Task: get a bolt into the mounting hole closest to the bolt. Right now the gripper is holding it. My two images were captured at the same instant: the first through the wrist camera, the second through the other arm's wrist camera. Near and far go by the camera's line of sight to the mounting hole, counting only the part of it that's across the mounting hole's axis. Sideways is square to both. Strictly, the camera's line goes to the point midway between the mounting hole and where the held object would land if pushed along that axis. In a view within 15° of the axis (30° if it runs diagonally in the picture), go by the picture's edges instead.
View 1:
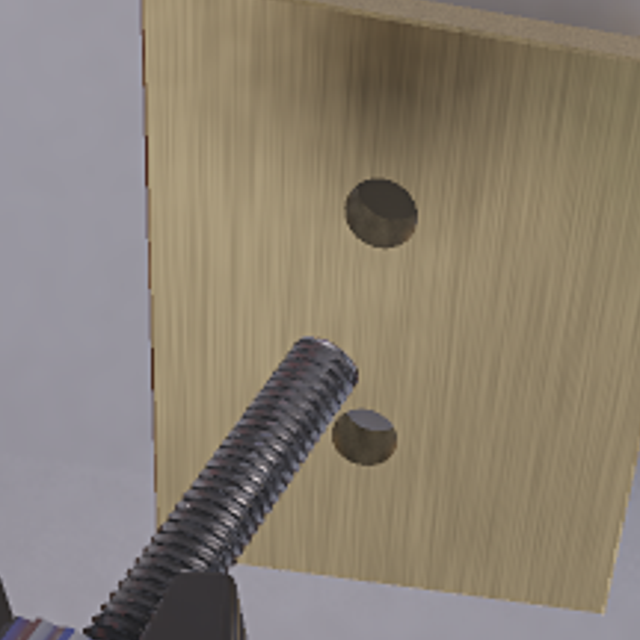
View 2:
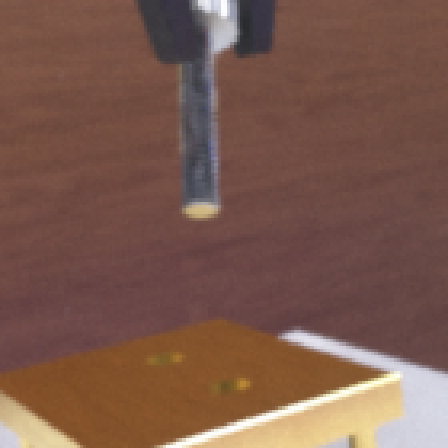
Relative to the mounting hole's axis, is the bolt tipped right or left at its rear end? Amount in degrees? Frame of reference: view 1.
Left, 11°

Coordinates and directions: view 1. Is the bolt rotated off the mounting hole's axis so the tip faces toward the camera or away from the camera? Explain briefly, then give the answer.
Tip at (327, 361)
20 mm back along its center line: (193, 552)
If it were straight, that would be at (274, 496)
The difference has a component of 102.1 px away from the camera
At about 11.42 px/mm, that's 102.1 / 11.42 = 8.9 mm
Its rear end leans asin(8.9 / 20) = 26° that way, so its tip points toward the camera
Final answer: Toward

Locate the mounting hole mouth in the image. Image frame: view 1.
(381, 214)

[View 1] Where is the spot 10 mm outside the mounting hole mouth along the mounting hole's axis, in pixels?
(365, 253)

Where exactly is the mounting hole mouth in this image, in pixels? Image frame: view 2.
(229, 385)

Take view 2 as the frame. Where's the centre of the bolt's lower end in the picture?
(200, 211)

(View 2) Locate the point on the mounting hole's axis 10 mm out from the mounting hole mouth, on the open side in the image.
(221, 329)

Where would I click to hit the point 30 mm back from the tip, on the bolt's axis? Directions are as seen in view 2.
(195, 40)

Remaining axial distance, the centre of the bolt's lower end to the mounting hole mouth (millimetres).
29.9 mm

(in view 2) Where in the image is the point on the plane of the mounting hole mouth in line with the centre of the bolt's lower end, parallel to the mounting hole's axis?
(226, 385)

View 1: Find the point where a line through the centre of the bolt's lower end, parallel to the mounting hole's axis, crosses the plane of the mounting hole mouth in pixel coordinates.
(382, 222)

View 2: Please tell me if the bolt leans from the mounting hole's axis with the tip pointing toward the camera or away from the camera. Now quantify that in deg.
Toward, 28°

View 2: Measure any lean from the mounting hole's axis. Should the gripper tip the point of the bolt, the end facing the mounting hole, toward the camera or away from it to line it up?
Away from it
